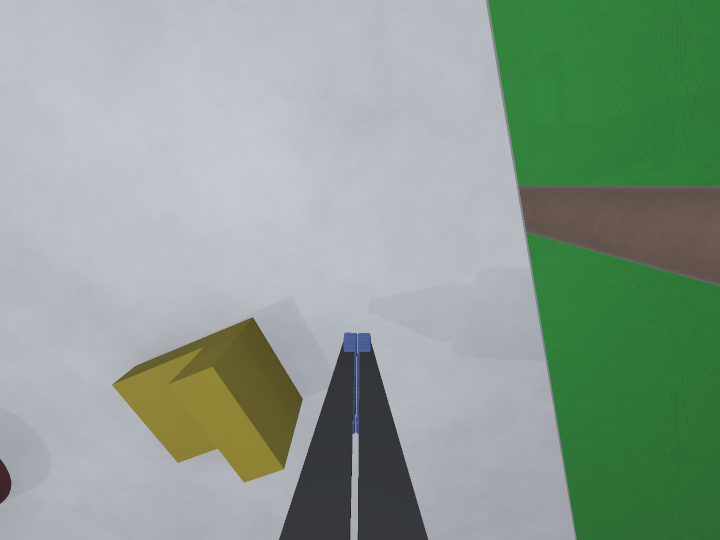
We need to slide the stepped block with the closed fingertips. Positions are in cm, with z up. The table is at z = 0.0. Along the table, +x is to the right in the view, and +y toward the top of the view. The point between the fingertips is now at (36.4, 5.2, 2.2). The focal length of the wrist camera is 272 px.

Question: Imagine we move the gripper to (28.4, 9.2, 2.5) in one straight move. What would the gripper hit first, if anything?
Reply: Nothing
